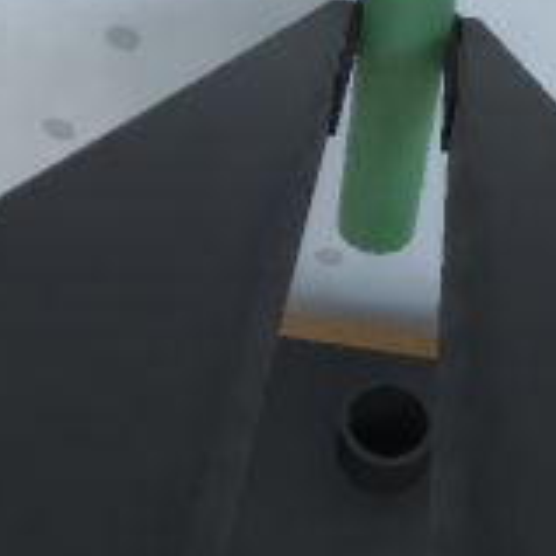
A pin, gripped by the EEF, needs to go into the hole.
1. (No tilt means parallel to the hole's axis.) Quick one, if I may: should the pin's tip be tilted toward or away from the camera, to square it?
Away
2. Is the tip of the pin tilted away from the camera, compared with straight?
No
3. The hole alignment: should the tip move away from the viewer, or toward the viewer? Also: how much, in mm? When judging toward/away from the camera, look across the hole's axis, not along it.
toward, 11.8 mm
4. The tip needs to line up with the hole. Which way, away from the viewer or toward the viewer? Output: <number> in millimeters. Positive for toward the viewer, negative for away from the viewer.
+11.8
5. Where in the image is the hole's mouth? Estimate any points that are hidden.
(388, 420)
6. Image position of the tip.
(375, 224)
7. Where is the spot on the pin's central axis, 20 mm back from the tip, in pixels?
(393, 109)
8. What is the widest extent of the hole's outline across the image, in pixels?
80 px
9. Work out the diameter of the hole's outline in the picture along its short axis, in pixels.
72 px
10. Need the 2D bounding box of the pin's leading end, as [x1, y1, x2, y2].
[336, 195, 415, 254]
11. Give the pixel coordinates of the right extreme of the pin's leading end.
(414, 230)
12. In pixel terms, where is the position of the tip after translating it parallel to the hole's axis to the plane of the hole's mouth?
(359, 339)
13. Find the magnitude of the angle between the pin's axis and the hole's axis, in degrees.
5 degrees
